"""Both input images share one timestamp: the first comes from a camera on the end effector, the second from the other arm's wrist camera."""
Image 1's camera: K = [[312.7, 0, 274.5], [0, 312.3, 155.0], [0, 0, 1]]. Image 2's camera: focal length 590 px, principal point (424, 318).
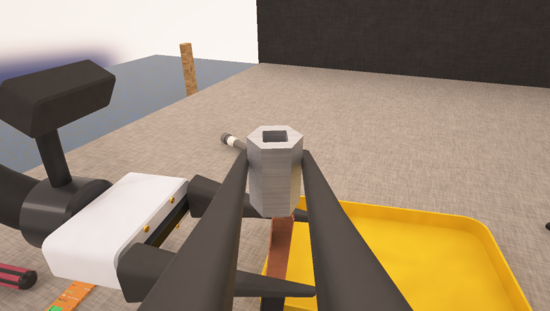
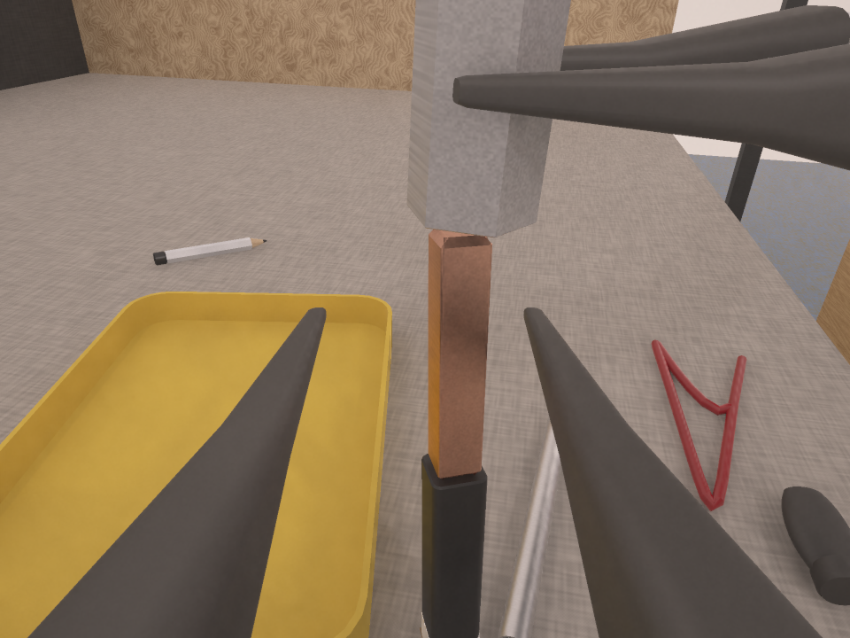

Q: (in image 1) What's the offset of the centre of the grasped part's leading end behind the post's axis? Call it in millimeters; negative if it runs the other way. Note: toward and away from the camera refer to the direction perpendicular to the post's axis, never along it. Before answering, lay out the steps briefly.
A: Image 1: leading end at (275, 202), post at (283, 209)
Image 2: leading end at (470, 214), post at (459, 230)
Let g be the gap along the axis, d the offset away from image 1's camera, and s the offset to the right in image 1
s ≈ -5.8 mm
In image 1 it looks 3.5 mm out along the axis: 0.79 g + 0.62 d + 0.01 s = 3.5
In image 2 it looks 2.3 mm across the axis (right is positive): -0.98 d - 0.21 s = 2.3
Solving: g = 5.4 mm, d = -1.1 mm
So: -1.1

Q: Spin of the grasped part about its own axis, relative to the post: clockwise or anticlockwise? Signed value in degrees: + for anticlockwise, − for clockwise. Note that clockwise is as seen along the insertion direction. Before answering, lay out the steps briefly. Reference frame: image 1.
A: Across its leading end, its midline runs from (251, 203) to (298, 201)
Matched to the post, that would run from (251, 202) to (298, 202)
So it's rolled about 2° anticlockwise
So: 2

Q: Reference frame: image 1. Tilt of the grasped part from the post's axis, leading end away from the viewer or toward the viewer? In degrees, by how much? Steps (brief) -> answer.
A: Leading end at (275, 202)
30 mm back along its center line: (275, 159)
If it were straight, that would be at (279, 158)
The difference has a component of 1.2 px toward the viewer
At about 0.89 px/mm, that's 1.2 / 0.89 = 1.3 mm
Its tail end leans asin(1.3 / 30) = 2° that way, so its leading end points away from the viewer
So: away, 2°

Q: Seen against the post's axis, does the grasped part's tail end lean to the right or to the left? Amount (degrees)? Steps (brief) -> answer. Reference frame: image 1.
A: Leading end at (275, 202)
30 mm back along its center line: (275, 159)
If it were straight, that would be at (279, 158)
The difference has a component of 4.5 px to the left
At about 1.83 px/mm, that's 4.5 / 1.83 = 2.5 mm
Its tail end leans asin(2.5 / 30) = 5° that way, so its leading end points to the right
So: left, 5°

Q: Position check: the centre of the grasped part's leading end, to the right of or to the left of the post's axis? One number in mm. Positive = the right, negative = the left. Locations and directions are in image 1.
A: -5.8

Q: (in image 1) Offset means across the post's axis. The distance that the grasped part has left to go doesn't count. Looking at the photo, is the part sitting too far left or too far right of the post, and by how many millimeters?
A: Too far left, 5.8 mm
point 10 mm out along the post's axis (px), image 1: (285, 196)
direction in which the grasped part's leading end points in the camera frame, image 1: [0.00, 0.86, 0.51]
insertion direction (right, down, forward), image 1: [-0.09, 0.87, 0.48]
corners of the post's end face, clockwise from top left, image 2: (433, 226), (473, 223), (487, 235), (444, 238)
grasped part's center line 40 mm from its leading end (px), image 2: (489, 16)
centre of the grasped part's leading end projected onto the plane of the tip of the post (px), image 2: (469, 237)
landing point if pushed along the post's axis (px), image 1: (274, 209)

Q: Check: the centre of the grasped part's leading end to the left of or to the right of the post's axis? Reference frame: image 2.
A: right

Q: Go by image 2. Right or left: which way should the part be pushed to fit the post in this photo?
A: It should be pushed to the left.
